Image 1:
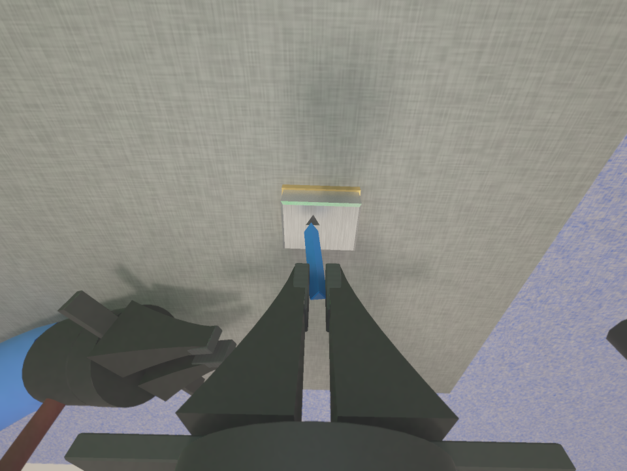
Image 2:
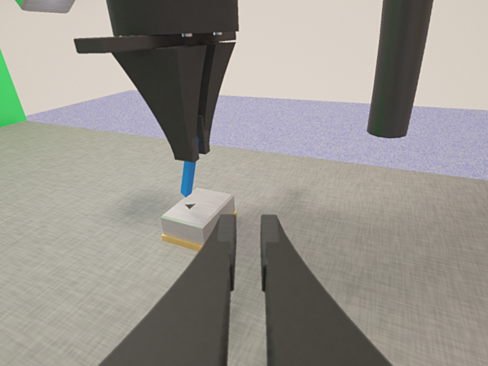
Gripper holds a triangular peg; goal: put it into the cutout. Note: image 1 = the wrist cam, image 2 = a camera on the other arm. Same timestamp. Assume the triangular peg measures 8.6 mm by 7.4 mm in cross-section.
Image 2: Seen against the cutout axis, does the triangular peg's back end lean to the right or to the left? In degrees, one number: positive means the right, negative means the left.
13.1
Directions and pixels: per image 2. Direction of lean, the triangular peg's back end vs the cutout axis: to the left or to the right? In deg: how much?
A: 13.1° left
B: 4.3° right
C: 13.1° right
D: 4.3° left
C
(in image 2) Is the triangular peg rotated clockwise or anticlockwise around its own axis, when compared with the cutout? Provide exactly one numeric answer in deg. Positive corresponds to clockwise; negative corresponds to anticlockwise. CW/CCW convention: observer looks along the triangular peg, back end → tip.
-1.8
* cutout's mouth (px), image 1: [312, 221]
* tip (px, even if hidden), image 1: [311, 227]
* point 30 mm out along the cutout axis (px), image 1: [311, 252]
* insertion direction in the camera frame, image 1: [0.02, -0.58, 0.81]
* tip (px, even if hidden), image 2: [185, 195]
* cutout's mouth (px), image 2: [190, 205]
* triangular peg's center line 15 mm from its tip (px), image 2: [188, 177]
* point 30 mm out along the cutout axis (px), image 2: [185, 170]
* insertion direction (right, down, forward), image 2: [0.03, 0.89, 0.46]
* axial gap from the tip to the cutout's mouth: 9.6 mm
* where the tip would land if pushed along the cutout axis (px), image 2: [187, 206]
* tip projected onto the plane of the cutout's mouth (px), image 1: [311, 219]
